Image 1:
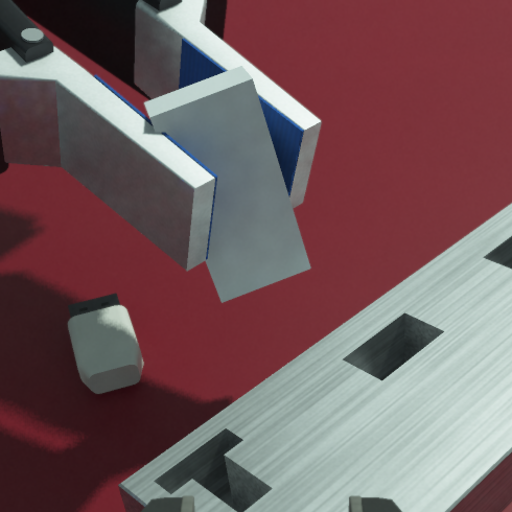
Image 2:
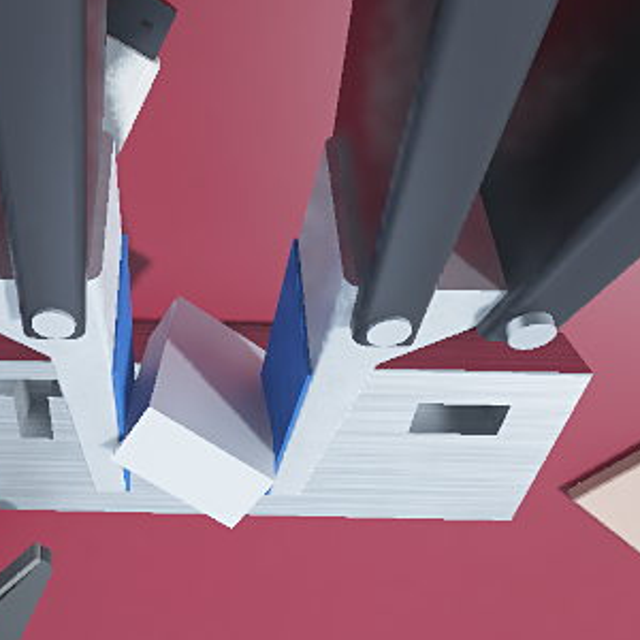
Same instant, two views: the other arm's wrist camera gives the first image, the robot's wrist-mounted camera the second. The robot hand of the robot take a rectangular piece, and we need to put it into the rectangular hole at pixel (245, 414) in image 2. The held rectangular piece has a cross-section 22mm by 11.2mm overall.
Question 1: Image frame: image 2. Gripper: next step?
Tilt the rectangular piece's back end 4° right and 11° farther from the camera, pivoting on its tip. Twist it 31° counterclockwise, as seen from its back end. Shift the rectangular piece 7 mm right and 32 mm farther from the camera. Then guide it straight in.
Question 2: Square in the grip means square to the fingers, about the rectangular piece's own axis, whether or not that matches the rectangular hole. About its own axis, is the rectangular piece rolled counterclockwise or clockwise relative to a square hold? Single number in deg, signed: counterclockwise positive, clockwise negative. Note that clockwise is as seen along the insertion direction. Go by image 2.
-31
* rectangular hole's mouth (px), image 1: [393, 345]
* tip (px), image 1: [261, 275]
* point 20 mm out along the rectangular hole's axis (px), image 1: [393, 272]
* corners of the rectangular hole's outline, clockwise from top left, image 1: [342, 359], [404, 312], [444, 331], [382, 380]
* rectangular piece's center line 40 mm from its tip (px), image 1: [205, 114]
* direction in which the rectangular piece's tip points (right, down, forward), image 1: [0.28, 0.77, 0.57]
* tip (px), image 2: [208, 345]
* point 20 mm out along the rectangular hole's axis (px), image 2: [252, 472]
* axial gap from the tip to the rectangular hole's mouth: 13 mm
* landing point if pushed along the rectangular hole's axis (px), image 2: [206, 310]
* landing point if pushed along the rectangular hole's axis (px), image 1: [266, 319]
